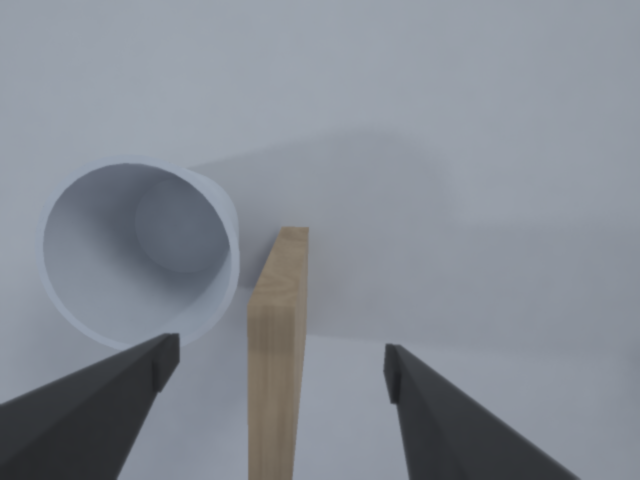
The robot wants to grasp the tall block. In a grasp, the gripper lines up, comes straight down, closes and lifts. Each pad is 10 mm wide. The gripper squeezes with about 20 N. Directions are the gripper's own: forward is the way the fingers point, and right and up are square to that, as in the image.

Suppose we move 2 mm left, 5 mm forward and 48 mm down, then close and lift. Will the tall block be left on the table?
Yes.
